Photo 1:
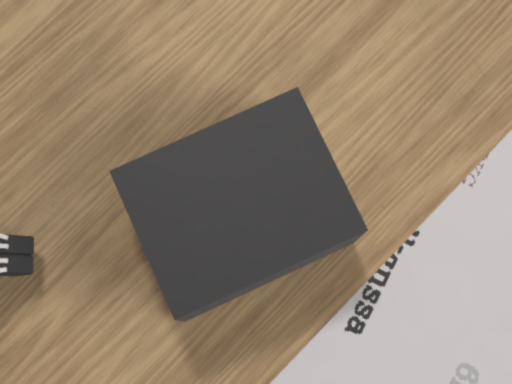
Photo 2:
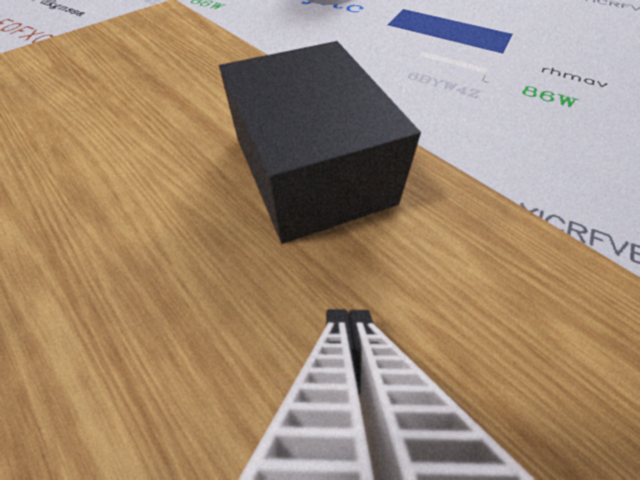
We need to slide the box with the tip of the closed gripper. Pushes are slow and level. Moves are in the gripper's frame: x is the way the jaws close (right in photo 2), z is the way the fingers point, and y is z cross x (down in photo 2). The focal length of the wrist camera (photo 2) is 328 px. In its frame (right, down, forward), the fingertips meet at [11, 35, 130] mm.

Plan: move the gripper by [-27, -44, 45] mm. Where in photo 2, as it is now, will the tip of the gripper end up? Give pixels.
[291, 205]

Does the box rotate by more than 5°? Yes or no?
Yes

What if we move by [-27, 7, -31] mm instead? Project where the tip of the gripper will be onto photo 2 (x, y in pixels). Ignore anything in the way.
[266, 395]

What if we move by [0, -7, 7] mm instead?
[346, 305]
